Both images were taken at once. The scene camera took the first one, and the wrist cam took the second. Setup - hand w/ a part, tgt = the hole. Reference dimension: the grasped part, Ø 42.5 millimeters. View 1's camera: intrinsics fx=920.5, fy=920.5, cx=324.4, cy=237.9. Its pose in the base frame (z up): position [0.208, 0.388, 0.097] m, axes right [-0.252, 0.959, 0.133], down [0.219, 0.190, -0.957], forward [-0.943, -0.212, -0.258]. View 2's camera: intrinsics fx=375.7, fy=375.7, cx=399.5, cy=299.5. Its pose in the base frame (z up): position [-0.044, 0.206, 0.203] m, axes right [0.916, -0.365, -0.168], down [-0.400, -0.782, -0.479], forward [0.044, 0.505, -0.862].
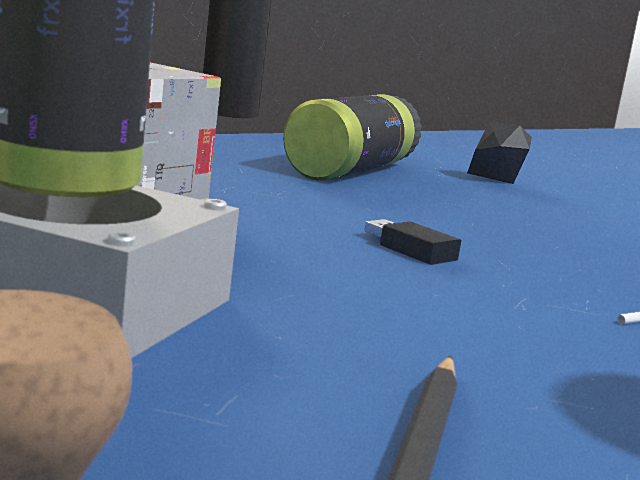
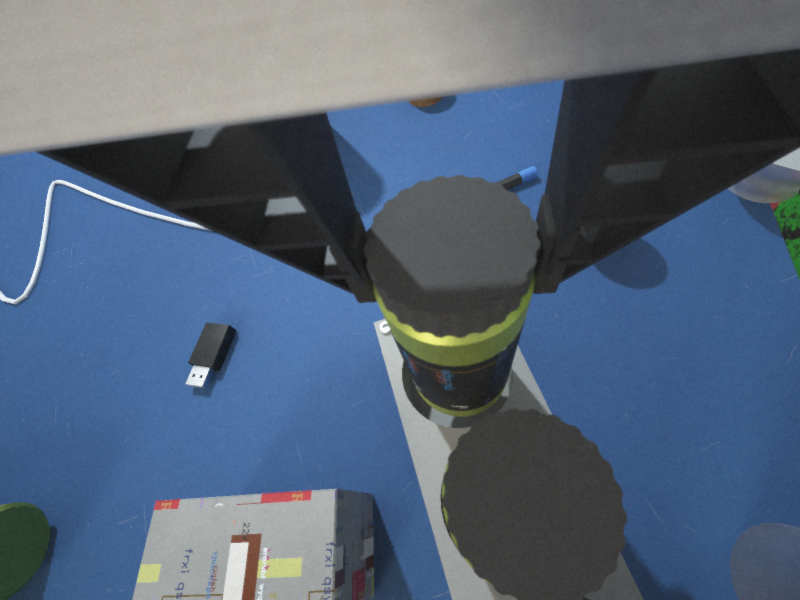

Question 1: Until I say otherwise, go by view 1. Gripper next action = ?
It's lined up and straight, so guide it straight in.
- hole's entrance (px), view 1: (70, 199)
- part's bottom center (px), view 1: (64, 180)
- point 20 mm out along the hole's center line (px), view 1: (75, 131)
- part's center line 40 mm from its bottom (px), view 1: (72, 38)
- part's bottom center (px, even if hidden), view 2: (459, 369)
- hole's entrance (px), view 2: (455, 371)
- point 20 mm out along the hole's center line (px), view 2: (454, 356)
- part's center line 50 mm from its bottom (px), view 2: (455, 323)
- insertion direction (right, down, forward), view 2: [0.17, 0.48, 0.86]
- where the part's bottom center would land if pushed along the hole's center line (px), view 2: (459, 373)
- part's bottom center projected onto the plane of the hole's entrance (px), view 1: (63, 199)

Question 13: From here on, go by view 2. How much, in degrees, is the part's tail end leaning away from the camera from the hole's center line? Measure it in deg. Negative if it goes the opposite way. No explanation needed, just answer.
0

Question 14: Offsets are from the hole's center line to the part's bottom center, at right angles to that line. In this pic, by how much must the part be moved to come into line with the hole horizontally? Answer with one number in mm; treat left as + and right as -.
+1.6 mm

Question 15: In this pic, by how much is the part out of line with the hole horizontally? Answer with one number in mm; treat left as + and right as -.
-1.6 mm
